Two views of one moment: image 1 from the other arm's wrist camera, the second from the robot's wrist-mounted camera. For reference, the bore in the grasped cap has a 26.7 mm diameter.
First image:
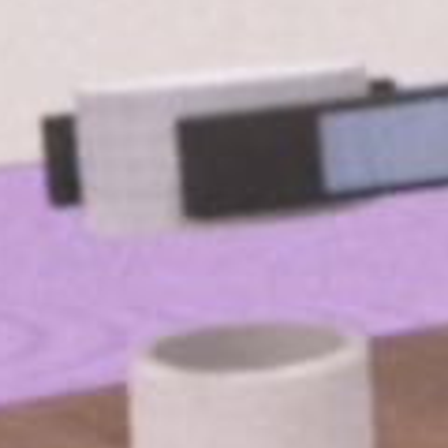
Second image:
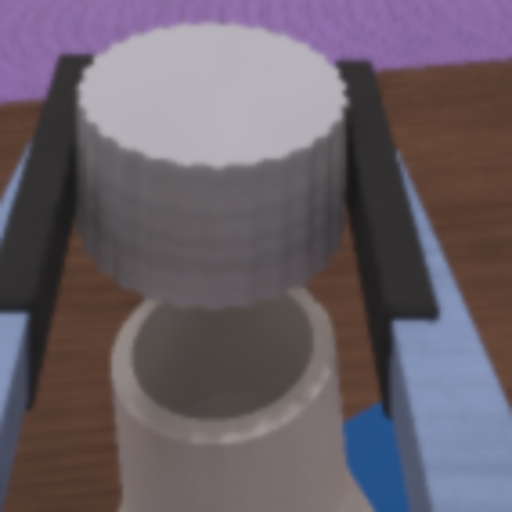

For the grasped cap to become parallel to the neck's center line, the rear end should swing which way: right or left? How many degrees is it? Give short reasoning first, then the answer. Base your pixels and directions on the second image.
Lower end at [210, 210]
10 mm back along its center line: [211, 126]
If it were straight, that would be at [202, 126]
The difference has a component of 9.2 px right
At about 8.5 px/mm, that's 9.2 / 8.5 = 1.1 mm
Its rear end leans asin(1.1 / 10) = 6° that way, so its lower end points left
Answer: left, 6 degrees

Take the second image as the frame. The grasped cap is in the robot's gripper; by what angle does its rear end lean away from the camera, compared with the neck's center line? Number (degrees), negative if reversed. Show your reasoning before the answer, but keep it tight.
If it were straight, the grasped cap would be seen about 58° from end-on
It's seen about 57° from end-on
Its rear end leans 58 - 57 = 1° toward the camera, so its lower end points away from the camera
Answer: -1

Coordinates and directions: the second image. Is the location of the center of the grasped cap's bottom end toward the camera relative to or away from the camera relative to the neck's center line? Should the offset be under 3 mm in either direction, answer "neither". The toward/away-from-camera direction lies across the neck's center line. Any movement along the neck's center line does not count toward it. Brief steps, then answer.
The second image: lower end at [210, 210], neck at [222, 343]
The first image: lower end at [232, 213], neck at [248, 346]
Let g be the gap along the axis, d the offset away from the second image's camera, and s the offset to the right in the second image
s ≈ 0.0 mm
In the second image it looks 12.5 mm out along the axis: 0.79 g + 0.61 d = 12.5
In the first image it looks -1.0 mm across the axis (right is positive): -0.86 d - 0.5 s = -1.0
Solving: g = 14.9 mm, d = 1.2 mm
Answer: neither
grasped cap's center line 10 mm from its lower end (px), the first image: [224, 121]
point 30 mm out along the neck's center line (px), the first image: [234, 73]
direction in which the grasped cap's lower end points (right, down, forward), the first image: [0.09, 1.00, 0.03]
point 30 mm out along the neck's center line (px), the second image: [199, 88]
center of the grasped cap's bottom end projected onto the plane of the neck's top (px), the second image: [221, 335]
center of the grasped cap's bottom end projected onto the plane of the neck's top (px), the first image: [239, 348]

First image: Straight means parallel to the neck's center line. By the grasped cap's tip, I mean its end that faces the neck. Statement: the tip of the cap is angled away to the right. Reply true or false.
true

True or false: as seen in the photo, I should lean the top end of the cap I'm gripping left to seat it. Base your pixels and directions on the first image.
False
